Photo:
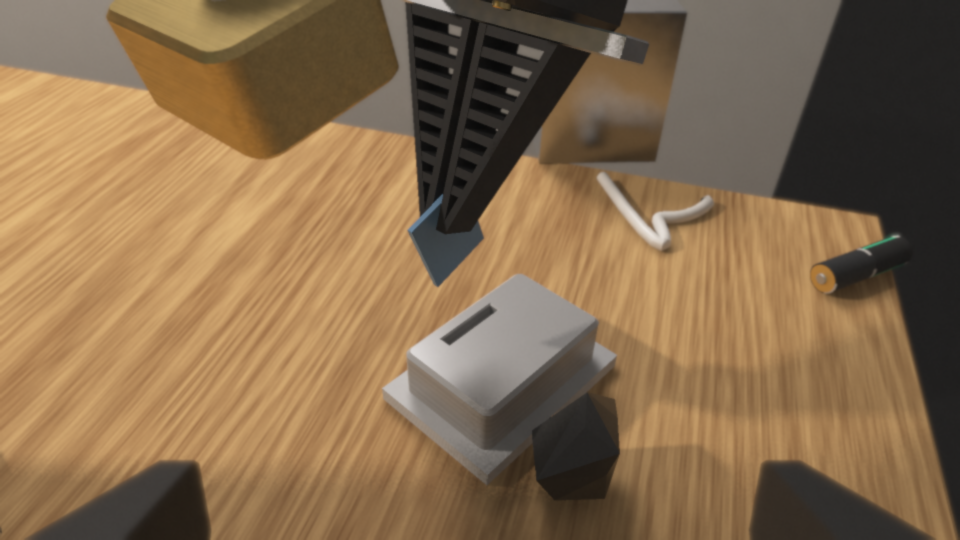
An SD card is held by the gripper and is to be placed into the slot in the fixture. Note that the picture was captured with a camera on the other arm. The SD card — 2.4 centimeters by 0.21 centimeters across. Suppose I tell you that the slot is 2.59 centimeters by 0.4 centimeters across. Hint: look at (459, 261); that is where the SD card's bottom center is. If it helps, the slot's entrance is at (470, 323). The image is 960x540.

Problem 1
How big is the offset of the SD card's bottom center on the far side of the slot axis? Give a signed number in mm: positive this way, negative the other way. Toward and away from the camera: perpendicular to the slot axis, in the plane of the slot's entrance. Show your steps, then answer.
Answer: Bottom at (459, 261), slot at (470, 323)
Gap along the axis ≈ 30.2 mm
Pushed straight in, it lands at (459, 324)
Its miss has a component of 1.4 px to the near side
Scale that way ≈ 1.9 px/mm
Offset = 1.4 / 1.9 = 0.7 mm
So: -0.7

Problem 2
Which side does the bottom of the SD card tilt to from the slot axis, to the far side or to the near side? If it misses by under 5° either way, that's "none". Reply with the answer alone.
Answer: Far side

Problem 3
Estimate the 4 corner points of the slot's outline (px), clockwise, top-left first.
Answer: (441, 338), (490, 304), (498, 309), (449, 344)

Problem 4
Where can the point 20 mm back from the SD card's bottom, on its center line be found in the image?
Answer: (445, 227)

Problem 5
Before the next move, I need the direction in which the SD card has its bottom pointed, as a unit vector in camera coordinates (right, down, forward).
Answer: [0.19, 0.53, 0.83]

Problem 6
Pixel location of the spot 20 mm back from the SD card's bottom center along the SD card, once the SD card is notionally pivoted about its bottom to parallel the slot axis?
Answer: (459, 213)
